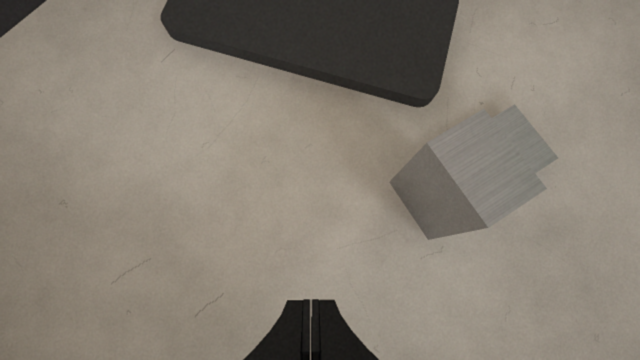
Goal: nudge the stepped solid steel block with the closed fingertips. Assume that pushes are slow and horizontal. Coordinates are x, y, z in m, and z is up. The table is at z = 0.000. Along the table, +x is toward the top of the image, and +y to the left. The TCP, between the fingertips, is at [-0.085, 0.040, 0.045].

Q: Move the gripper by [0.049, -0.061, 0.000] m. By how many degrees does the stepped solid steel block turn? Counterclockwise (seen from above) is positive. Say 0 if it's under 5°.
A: 0

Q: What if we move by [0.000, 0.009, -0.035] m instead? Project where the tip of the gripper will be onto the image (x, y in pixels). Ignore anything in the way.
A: [290, 300]
